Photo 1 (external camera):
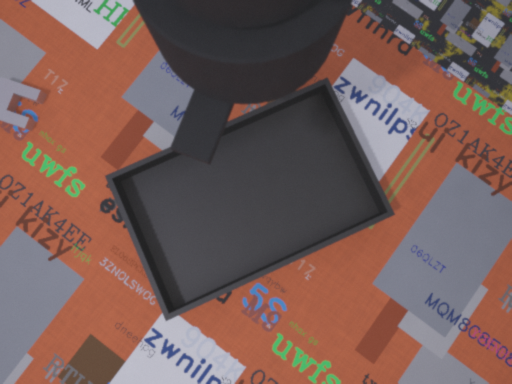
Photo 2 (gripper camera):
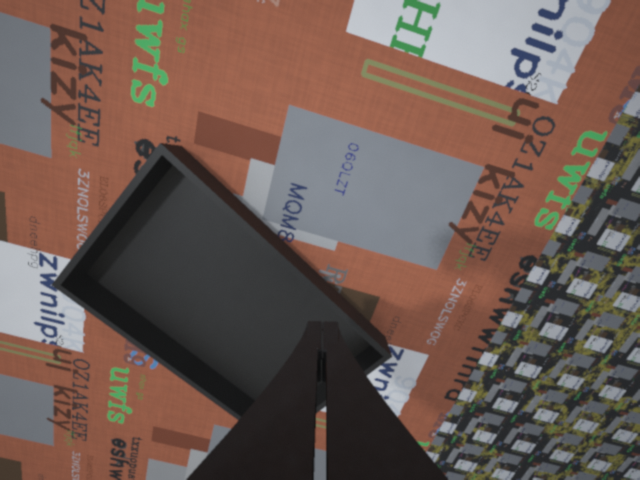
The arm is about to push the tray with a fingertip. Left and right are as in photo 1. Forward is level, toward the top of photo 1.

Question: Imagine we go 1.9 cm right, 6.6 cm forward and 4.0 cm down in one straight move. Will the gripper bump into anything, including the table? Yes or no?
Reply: No
